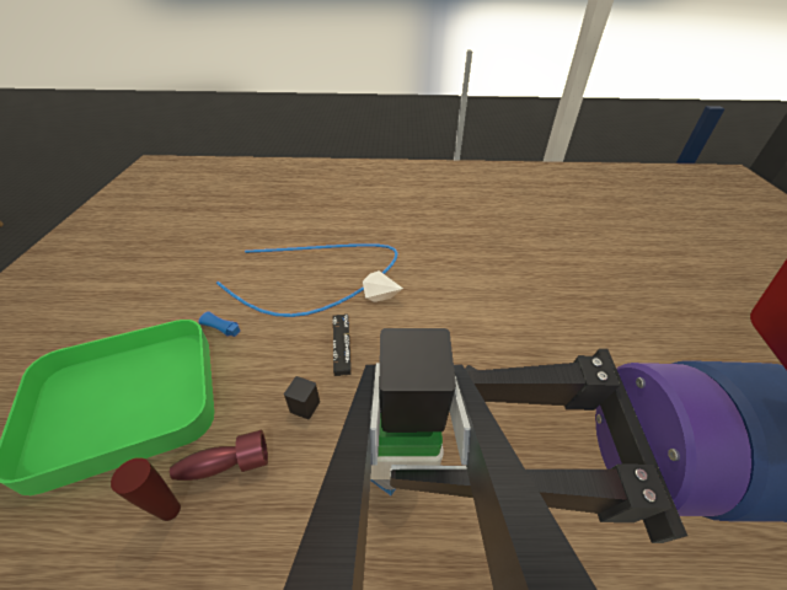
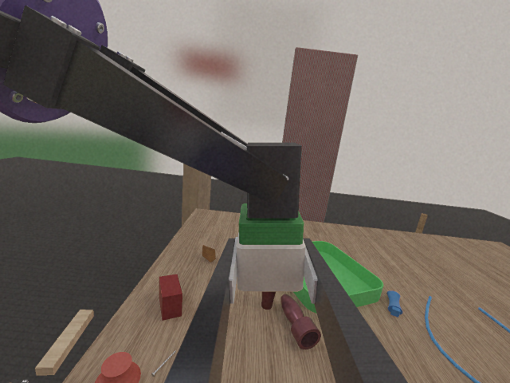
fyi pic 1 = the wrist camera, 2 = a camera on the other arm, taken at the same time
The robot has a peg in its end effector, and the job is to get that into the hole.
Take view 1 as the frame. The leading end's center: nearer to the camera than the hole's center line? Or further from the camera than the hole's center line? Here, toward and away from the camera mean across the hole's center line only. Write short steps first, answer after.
View 1: leading end at (412, 402), hole at (400, 407)
View 2: leading end at (271, 209), hole at (269, 212)
Let g be the gap along the axis, d the offset away from view 1's camera, and s the offset to the right in view 1
s ≈ 4.9 mm
In view 1 it looks 2.1 mm out along the axis: 0.42 g + 0.91 d - 0.03 s = 2.1
In view 2 it looks 1.4 mm out along the axis: 0.94 g - 0.01 d - 0.34 s = 1.4
Solving: g = 3.3 mm, d = 1.0 mm
So: further
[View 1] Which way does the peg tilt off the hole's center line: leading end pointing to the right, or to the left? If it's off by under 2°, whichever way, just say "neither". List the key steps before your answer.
Leading end at (412, 402)
30 mm back along its center line: (415, 365)
If it were straight, that would be at (415, 365)
The difference has a component of 0.0 px to the right
At about 2.73 px/mm, that's 0.0 / 2.73 = 0.0 mm
Its tail end leans asin(0.0 / 30) = 0° that way
So: neither
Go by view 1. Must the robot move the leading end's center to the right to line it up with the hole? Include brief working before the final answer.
Leading end at (412, 402), hole at (400, 407)
Gap along the axis ≈ 3.3 mm
Pushed straight in, it lands at (412, 405)
Its miss has a component of 11.3 px to the right
Scale that way ≈ 2.31 px/mm
Offset = 11.3 / 2.31 = 4.9 mm
So: no
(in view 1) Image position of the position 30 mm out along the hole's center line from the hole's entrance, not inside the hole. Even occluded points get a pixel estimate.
(401, 371)
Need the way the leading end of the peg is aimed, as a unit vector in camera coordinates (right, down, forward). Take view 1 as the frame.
[0.00, 0.65, 0.76]
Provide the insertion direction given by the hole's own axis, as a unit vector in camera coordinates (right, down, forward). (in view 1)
[0.00, 0.65, 0.76]
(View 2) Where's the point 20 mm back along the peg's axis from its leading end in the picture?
(272, 174)
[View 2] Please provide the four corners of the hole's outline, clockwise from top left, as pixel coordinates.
(247, 205), (289, 205), (296, 220), (246, 220)
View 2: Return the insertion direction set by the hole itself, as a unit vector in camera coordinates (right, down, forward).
[0.00, 0.96, 0.28]
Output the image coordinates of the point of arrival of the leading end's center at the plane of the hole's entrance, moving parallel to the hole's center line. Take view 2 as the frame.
(271, 215)
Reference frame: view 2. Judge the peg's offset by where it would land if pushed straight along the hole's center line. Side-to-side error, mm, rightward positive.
0.9 mm
